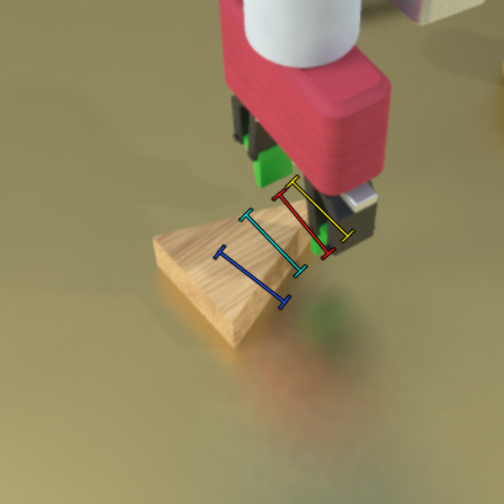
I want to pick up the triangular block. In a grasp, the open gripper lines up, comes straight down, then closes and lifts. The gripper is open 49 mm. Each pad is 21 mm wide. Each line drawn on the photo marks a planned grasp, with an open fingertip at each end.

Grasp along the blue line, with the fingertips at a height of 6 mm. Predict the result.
A finger hits the triangular block on the way in.
